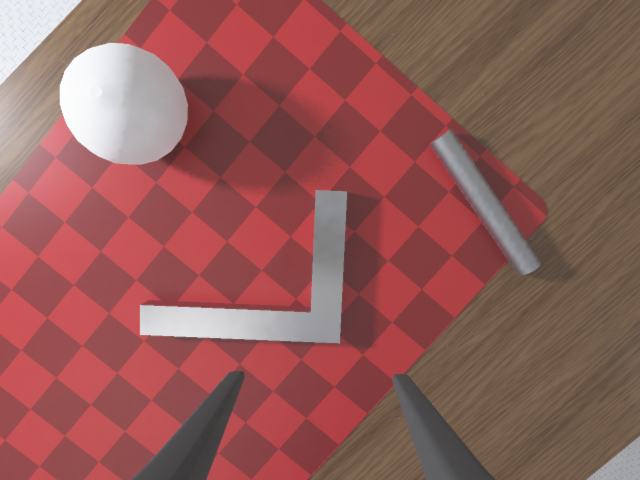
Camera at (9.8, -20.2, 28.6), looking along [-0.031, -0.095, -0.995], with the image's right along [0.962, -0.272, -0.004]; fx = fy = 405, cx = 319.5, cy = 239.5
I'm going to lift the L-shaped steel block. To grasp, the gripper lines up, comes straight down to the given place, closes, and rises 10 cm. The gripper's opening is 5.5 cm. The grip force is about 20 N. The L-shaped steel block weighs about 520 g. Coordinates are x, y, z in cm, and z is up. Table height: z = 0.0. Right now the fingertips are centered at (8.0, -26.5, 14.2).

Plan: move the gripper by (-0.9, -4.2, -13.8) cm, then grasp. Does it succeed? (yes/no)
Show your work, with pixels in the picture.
Open fingertips: (285, 349) and (362, 350)
Their height above the table: 0.4 cm
Way in: clear.
Between the pads: nothing. They close 0.7 cm to the side of it.
Answer: no

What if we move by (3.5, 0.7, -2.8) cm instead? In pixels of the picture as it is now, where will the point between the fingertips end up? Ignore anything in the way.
(391, 313)

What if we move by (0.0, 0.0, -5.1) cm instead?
(319, 331)

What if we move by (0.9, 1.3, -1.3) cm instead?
(331, 325)

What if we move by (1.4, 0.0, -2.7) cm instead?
(350, 341)
